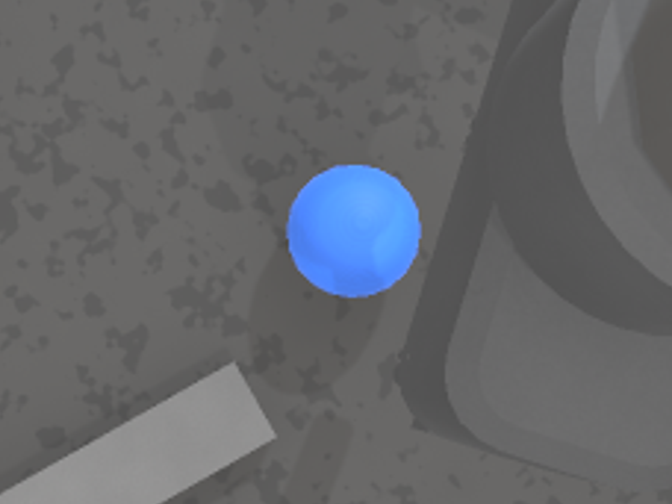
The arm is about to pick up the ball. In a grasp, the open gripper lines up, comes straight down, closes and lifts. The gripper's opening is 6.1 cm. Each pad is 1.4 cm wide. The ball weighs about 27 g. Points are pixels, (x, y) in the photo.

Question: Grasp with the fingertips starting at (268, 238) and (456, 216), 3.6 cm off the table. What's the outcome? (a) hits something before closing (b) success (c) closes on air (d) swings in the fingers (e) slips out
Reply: e
